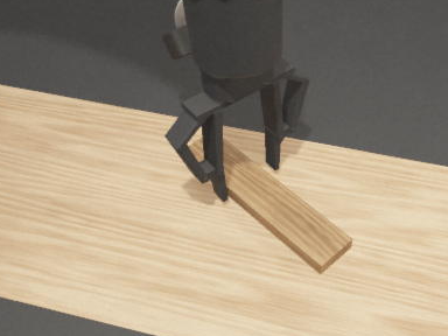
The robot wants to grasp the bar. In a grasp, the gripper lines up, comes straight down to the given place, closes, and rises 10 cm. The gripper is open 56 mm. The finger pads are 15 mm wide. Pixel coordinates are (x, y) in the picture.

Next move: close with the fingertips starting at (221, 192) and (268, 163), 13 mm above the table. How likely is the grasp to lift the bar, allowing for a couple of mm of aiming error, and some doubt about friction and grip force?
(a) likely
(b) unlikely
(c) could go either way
c
